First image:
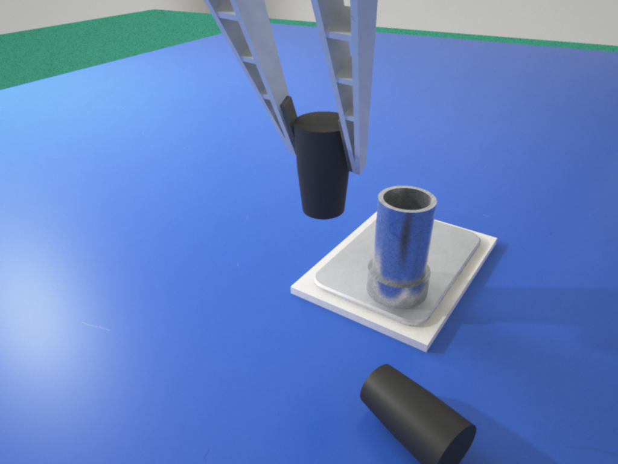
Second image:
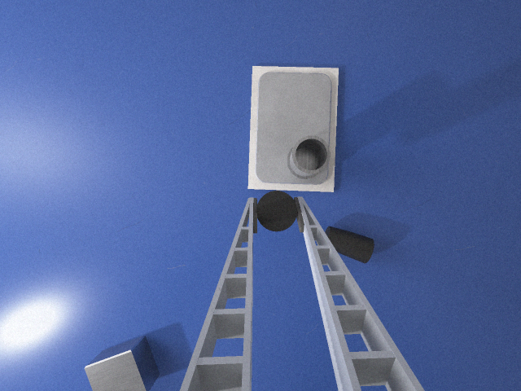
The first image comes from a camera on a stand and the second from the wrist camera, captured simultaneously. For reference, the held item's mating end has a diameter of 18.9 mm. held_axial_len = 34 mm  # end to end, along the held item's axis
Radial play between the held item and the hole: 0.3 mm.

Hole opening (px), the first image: (407, 198)
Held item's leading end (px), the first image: (323, 208)
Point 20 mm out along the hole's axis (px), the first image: (412, 152)
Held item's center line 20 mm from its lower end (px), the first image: (323, 159)
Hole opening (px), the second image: (311, 154)
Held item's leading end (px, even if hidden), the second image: (276, 204)
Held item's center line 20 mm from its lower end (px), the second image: (276, 208)
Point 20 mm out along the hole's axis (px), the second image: (315, 149)
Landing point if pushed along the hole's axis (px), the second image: (276, 204)
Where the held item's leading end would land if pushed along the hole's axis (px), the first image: (323, 216)
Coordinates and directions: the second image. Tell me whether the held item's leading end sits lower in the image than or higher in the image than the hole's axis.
Lower
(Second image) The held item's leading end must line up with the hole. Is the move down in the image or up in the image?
Up
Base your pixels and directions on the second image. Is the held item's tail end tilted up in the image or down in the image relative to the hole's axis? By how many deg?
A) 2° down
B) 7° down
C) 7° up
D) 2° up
A
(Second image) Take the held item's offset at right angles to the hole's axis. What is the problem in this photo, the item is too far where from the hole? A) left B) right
A
